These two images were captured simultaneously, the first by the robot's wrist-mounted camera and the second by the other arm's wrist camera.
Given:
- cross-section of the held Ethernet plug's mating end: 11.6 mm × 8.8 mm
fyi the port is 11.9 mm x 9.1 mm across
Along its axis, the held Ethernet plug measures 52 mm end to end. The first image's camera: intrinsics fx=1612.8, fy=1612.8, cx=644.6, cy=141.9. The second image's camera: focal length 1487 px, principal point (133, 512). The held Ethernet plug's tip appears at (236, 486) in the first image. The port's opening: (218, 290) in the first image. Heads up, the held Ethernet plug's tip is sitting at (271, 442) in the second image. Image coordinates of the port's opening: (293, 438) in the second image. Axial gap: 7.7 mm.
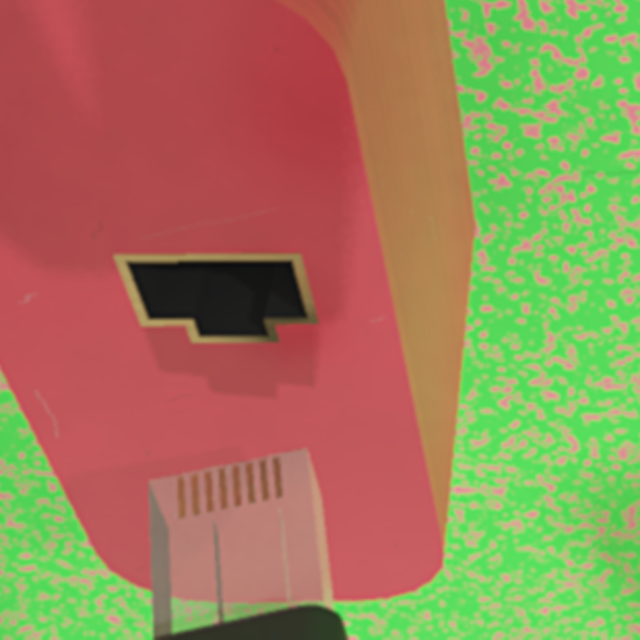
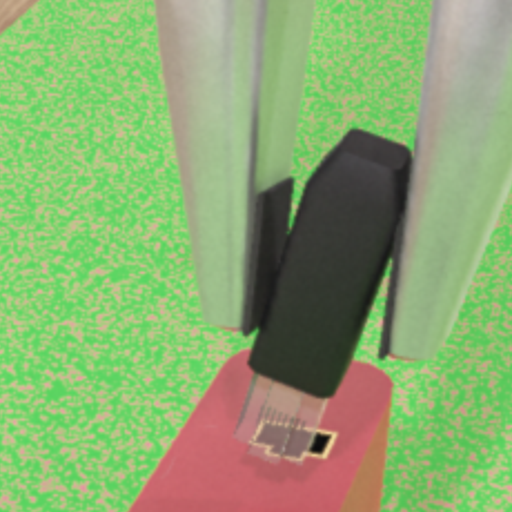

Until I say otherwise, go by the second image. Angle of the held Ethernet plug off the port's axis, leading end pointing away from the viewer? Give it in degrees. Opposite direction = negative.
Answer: 2

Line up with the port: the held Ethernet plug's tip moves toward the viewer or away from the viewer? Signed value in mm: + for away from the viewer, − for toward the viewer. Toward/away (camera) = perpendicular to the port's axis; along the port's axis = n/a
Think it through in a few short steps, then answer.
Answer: The second image: leading end at (271, 442), port at (293, 438)
The first image: leading end at (236, 486), port at (218, 290)
Let g be the gap along the axis, d the offset away from the second image's camera, and s the offset to the right in the second image
s ≈ -3.5 mm
In the second image it looks -0.8 mm out along the axis: 0.84 g + 0.53 d = -0.8
In the first image it looks 14.1 mm out along the axis: 0.8 g - 0.5 d - 0.33 s = 14.1
Solving: g = 7.7 mm, d = -13.6 mm
So: 13.6

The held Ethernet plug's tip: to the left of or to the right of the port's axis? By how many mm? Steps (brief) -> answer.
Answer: Leading end at (271, 442), port at (293, 438)
Gap along the axis ≈ 7.7 mm
Pushed straight in, it lands at (269, 482)
Its miss has a component of 21.3 px to the left
Scale that way ≈ 6.07 px/mm
Offset = 21.3 / 6.07 = 3.5 mm
So: left, 3.5 mm

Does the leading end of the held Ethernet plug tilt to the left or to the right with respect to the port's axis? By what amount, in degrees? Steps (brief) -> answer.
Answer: Leading end at (271, 442)
50 mm back along its center line: (371, 158)
If it were straight, that would be at (288, 140)
The difference has a component of 83.6 px to the right
At about 7.26 px/mm, that's 83.6 / 7.26 = 11.5 mm
Its tail end leans asin(11.5 / 50) = 13° that way, so its leading end points to the left
So: left, 13 deg
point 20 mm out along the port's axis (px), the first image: (162, 536)
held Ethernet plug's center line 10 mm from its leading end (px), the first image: (245, 603)
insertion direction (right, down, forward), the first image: [0.00, -0.73, 0.69]
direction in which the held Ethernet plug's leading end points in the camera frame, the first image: [-0.23, -0.69, 0.68]
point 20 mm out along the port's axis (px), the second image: (300, 334)
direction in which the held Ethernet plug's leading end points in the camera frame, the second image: [-0.22, 0.76, 0.62]
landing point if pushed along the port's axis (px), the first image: (253, 401)
